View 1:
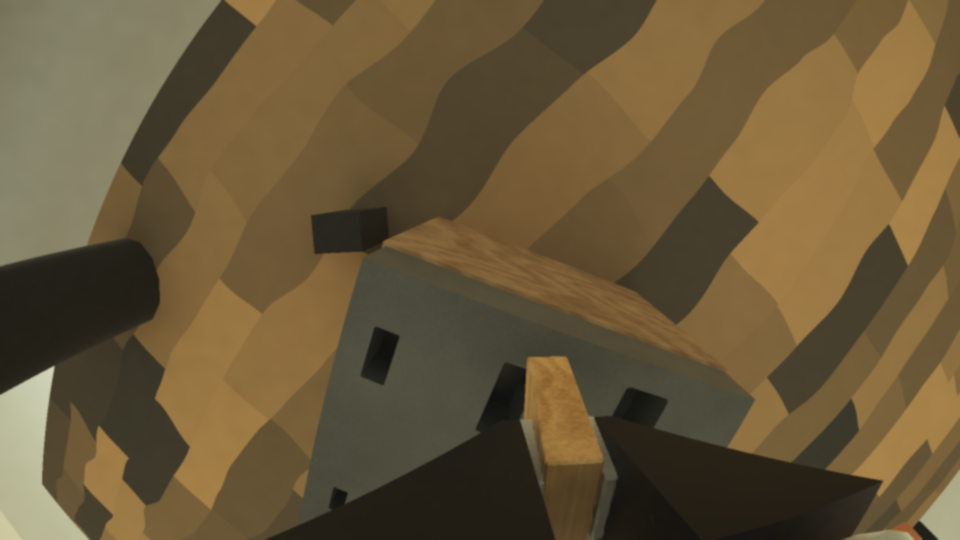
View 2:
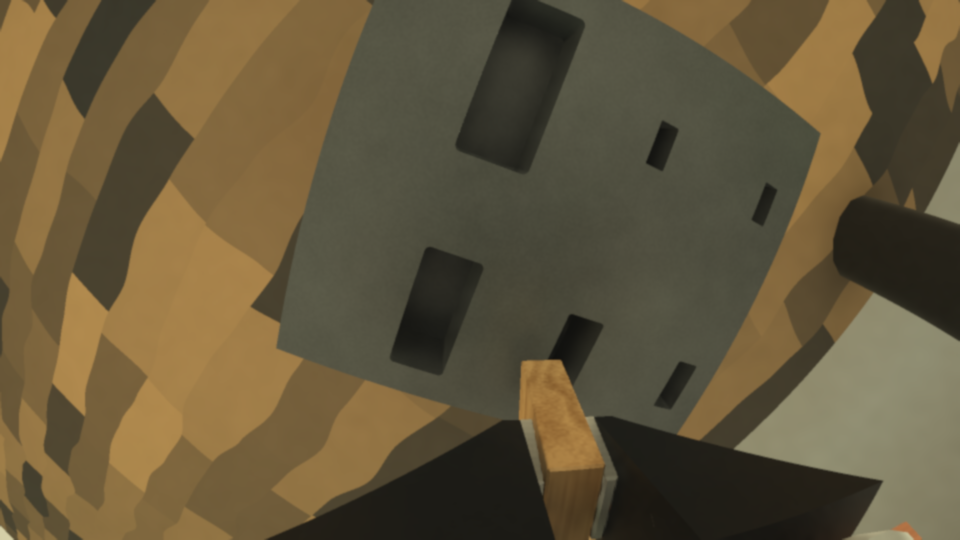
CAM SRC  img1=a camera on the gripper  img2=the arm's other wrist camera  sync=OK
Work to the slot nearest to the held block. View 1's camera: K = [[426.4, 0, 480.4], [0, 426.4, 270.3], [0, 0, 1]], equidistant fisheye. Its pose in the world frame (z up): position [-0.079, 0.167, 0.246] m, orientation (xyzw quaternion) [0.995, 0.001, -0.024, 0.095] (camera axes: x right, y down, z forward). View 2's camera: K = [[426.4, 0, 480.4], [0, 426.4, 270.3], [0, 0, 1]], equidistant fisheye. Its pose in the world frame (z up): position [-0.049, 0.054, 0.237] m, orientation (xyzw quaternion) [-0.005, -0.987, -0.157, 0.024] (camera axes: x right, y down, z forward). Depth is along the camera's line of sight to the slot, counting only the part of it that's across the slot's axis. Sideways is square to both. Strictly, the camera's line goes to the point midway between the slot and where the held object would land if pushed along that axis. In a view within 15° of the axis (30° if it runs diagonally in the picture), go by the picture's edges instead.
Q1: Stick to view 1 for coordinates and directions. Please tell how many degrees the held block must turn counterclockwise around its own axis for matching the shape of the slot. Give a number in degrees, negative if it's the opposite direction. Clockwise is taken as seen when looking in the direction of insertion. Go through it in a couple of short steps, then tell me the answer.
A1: Across its tip, its midline runs from [526, 396] to [561, 395]
Matched to the slot, that would run from [528, 391] to [560, 400]
So it's rolled about 20° counterclockwise
Final answer: -20

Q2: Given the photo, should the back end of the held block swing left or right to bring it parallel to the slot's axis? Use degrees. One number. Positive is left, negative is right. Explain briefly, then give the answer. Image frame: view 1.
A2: Tip at [544, 396]
30 mm back along its center line: [560, 474]
If it were straight, that would be at [557, 467]
The difference has a component of 3.0 px right
At about 5.24 px/mm, that's 3.0 / 5.24 = 0.6 mm
Its back end leans asin(0.6 / 30) = 1° that way, so its tip points left
Final answer: 1

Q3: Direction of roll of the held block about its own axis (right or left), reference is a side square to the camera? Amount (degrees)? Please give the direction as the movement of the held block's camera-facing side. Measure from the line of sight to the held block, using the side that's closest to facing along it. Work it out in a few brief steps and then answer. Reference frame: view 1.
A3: Across its tip, its midline runs from [526, 396] to [561, 395]
Square to the camera, that would run from [527, 399] to [561, 392]
So it's rolled about 14° right
Final answer: Right, 14°

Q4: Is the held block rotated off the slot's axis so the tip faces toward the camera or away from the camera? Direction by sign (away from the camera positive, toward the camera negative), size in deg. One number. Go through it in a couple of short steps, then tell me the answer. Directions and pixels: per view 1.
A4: Tip at [544, 396]
30 mm back along its center line: [560, 474]
If it were straight, that would be at [557, 467]
The difference has a component of 7.4 px away from the camera
At about 3.98 px/mm, that's 7.4 / 3.98 = 1.9 mm
Its back end leans asin(1.9 / 30) = 4° that way, so its tip points toward the camera
Final answer: -4

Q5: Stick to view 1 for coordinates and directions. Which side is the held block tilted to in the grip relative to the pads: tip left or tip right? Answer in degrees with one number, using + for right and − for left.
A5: 1

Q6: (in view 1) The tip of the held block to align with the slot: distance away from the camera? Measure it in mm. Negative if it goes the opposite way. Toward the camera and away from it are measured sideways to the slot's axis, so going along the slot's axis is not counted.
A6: 5.8

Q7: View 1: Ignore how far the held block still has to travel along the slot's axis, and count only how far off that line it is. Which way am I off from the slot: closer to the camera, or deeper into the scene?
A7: Closer to the camera.
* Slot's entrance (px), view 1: [506, 403]
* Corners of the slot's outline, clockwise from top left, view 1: [504, 361], [540, 374], [508, 441], [474, 430]
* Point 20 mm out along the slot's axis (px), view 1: [507, 443]
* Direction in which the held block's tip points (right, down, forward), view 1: [0.02, -0.25, 0.97]
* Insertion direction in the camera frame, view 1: [0.05, -0.19, 0.98]
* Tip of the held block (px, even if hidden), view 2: [538, 399]
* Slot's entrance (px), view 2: [568, 356]
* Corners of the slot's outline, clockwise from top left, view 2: [569, 313], [604, 324], [567, 395], [533, 387]
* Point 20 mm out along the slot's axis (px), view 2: [588, 399]
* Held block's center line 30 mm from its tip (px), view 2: [560, 478]
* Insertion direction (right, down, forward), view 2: [-0.05, -0.31, 0.95]
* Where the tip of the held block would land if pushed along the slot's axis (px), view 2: [533, 380]
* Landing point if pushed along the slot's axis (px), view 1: [541, 381]

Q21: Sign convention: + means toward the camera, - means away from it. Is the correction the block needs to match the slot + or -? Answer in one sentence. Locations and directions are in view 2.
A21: The correction is +.

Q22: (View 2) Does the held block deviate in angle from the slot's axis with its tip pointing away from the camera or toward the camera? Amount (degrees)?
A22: Away, 4°

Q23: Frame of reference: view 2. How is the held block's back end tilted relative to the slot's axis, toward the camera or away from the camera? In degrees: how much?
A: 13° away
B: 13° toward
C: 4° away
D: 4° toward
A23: D
